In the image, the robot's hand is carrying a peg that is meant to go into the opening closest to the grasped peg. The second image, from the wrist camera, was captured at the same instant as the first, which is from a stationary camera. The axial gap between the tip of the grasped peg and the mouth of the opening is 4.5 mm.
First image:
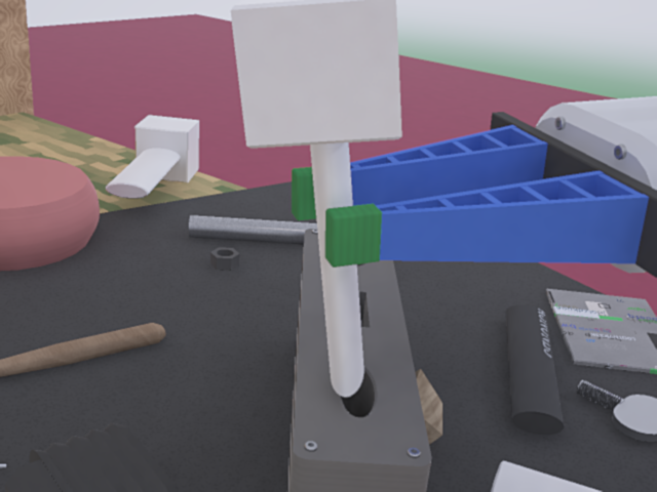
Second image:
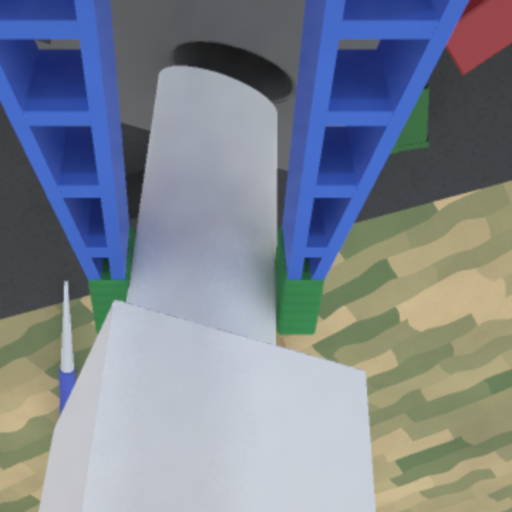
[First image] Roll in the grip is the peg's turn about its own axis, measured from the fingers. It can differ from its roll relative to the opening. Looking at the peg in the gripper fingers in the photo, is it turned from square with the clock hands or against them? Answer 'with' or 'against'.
with
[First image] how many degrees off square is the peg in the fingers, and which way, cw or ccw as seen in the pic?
21.0° cw
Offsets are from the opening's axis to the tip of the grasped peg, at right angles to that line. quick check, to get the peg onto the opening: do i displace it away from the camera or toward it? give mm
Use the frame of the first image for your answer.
toward the camera, 2 mm
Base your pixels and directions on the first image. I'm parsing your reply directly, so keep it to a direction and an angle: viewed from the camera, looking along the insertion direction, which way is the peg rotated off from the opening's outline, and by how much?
clockwise 3.3°
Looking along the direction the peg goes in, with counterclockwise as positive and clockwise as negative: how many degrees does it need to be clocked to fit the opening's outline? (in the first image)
3.3°
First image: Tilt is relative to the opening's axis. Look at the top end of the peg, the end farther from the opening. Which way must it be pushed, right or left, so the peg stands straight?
Right
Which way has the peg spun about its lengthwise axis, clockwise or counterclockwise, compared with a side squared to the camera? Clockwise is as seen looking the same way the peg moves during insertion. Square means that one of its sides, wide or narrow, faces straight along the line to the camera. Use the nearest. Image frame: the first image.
clockwise
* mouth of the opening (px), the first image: [357, 389]
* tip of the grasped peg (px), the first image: [347, 373]
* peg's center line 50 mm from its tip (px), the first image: [337, 240]
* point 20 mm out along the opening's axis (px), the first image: [363, 338]
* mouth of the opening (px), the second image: [233, 73]
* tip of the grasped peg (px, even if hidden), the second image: [219, 93]
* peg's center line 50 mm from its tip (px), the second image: [208, 244]
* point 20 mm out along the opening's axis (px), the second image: [236, 115]
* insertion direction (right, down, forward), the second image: [0.00, -0.74, 0.67]
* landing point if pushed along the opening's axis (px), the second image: [218, 84]
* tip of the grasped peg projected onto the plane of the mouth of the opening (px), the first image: [346, 384]
